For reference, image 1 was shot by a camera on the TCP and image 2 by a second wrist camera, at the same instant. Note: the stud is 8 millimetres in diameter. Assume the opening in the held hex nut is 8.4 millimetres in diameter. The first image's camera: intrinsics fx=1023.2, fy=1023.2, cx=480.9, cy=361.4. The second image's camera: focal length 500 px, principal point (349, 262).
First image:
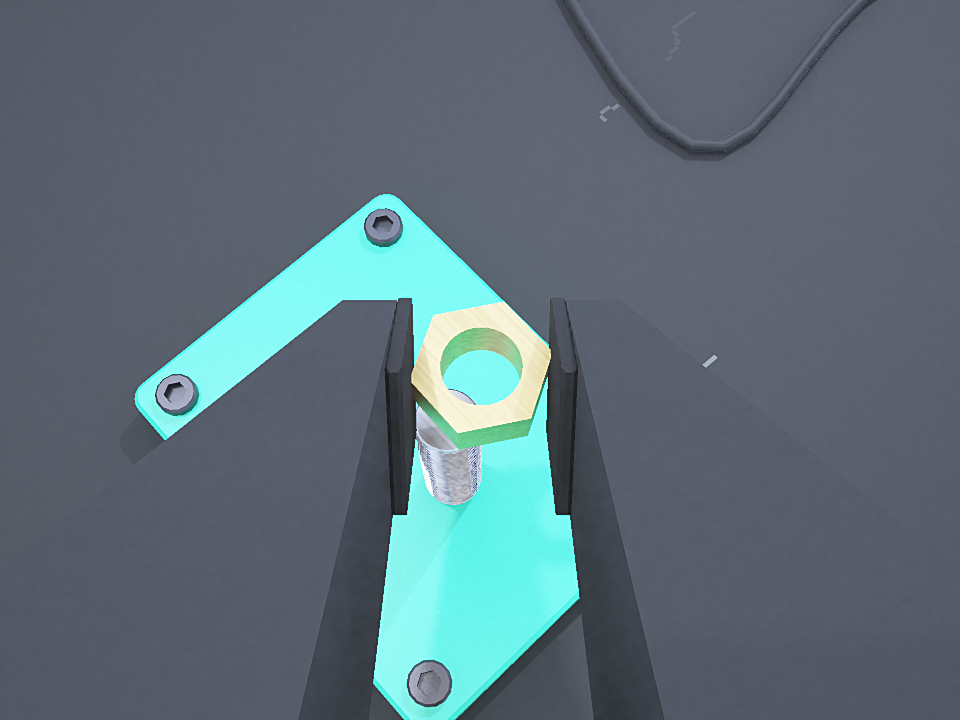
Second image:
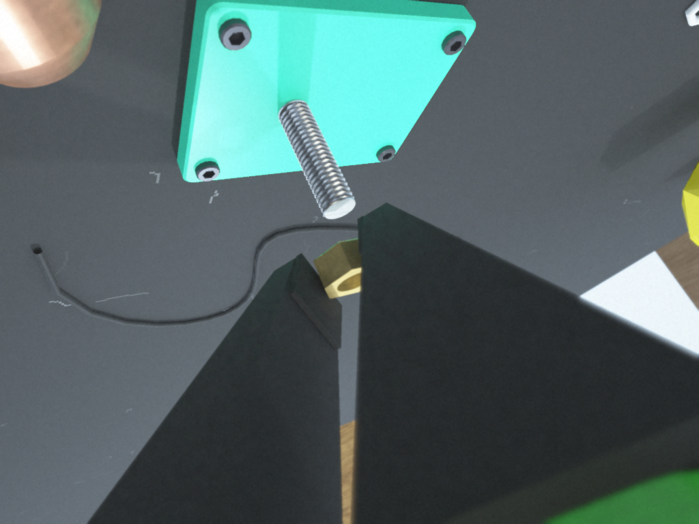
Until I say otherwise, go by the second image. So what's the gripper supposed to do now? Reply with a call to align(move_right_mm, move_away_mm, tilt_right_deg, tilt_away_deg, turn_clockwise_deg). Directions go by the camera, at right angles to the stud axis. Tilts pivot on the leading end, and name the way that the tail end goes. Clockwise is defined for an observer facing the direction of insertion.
align(3.6, -1.8, 0, 1, 0)
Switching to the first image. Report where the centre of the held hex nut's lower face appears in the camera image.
(481, 386)
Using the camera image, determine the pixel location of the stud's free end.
(446, 419)
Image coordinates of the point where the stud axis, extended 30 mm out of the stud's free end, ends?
(436, 320)
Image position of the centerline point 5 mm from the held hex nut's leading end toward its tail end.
(481, 371)
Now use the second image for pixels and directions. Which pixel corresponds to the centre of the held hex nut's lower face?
(342, 254)
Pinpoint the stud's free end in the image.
(340, 209)
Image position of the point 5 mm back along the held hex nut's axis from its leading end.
(352, 274)
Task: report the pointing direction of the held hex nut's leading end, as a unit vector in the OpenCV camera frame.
[-0.39, -0.85, 0.36]
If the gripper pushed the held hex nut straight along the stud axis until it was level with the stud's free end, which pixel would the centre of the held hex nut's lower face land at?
(326, 219)
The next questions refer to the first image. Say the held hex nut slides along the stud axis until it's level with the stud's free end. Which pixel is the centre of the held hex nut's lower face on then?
(481, 412)
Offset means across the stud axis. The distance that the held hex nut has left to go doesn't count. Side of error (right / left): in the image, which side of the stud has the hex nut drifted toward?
Right
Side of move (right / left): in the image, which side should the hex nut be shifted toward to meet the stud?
Left
